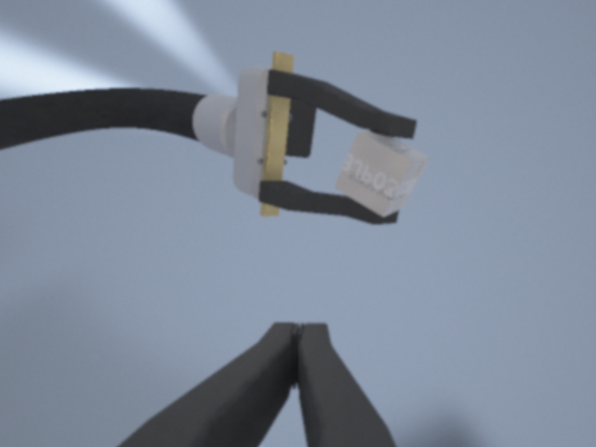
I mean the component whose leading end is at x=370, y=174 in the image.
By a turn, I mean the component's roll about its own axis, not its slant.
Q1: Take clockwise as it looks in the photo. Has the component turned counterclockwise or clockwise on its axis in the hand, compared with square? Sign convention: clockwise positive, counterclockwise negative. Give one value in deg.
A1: 16
